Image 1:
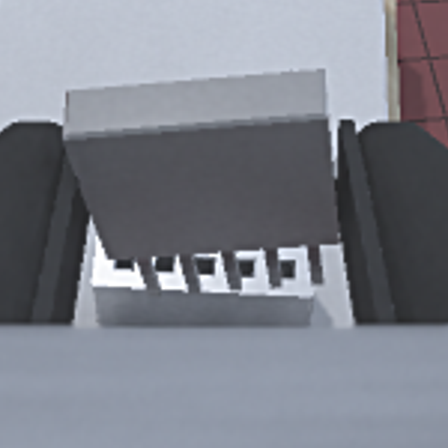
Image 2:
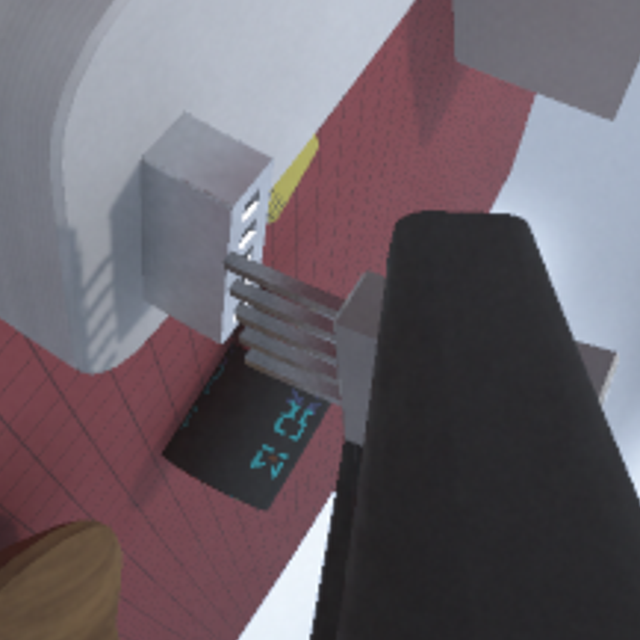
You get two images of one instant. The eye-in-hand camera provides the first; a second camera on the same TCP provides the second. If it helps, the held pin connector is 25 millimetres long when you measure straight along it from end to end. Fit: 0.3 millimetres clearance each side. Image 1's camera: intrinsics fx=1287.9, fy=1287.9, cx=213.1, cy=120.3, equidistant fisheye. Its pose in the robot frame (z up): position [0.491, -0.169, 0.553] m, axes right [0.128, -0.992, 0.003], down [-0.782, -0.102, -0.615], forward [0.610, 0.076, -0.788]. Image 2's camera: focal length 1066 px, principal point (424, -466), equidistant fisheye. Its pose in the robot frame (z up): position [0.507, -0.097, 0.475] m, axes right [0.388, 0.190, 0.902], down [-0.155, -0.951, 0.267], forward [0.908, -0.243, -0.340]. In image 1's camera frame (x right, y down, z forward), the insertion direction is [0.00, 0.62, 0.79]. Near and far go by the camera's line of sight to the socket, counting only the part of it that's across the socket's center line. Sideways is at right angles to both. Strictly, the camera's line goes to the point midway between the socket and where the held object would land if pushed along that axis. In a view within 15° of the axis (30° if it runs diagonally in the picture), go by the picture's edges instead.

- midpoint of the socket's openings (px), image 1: (204, 265)
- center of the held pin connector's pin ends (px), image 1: (235, 286)
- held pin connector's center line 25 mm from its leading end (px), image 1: (193, 103)
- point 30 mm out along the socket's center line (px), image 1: (202, 35)
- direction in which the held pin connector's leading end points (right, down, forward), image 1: [0.13, 0.61, 0.78]
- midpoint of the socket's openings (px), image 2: (245, 259)
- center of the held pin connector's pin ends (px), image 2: (238, 311)
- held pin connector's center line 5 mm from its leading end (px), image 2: (302, 340)
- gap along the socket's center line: 1.2 mm
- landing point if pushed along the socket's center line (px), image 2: (224, 303)
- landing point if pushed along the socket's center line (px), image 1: (235, 293)
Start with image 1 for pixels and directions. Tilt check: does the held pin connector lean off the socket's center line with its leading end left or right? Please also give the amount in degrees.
right, 8°
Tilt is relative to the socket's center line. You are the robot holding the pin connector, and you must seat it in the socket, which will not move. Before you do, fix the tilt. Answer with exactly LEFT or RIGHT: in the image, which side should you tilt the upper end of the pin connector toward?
RIGHT
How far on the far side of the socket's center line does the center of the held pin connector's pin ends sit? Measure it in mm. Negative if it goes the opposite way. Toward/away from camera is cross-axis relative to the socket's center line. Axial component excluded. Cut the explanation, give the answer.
-2.7
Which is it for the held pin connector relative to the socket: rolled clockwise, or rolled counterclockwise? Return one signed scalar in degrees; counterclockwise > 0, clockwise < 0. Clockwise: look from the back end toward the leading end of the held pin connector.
3
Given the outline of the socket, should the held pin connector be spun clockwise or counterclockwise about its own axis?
clockwise
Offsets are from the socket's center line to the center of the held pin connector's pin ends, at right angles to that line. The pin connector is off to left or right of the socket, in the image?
Right
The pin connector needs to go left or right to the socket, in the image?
Left
